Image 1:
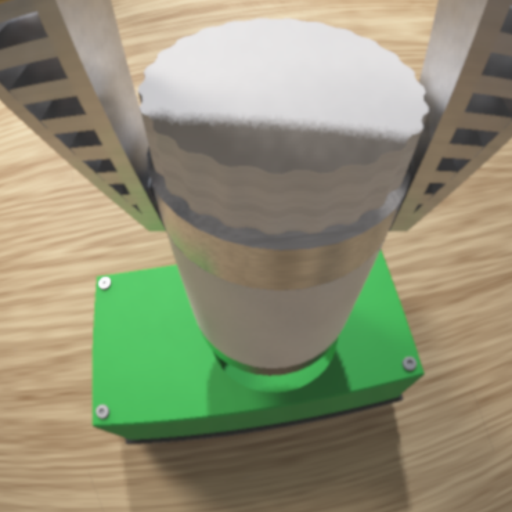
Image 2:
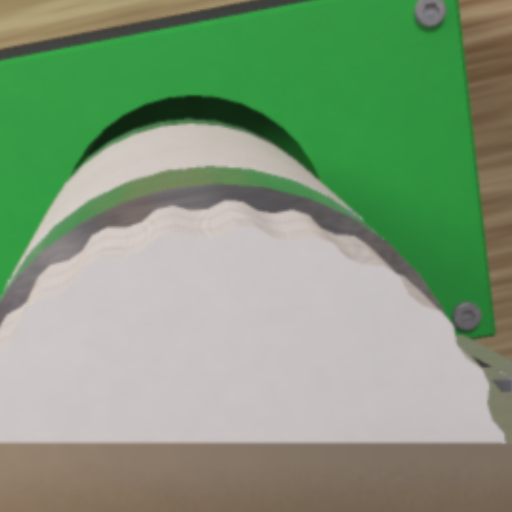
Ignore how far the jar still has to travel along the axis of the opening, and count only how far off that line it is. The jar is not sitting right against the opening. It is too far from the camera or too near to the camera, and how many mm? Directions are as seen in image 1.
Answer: Too near to the camera, by 1 mm.
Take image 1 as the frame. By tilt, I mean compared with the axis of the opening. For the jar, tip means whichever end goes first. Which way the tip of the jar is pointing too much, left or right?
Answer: It points too much to the left.
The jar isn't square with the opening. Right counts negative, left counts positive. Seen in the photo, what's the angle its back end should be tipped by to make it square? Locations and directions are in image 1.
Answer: 3°
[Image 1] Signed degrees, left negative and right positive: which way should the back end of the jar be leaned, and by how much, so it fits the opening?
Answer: -3°
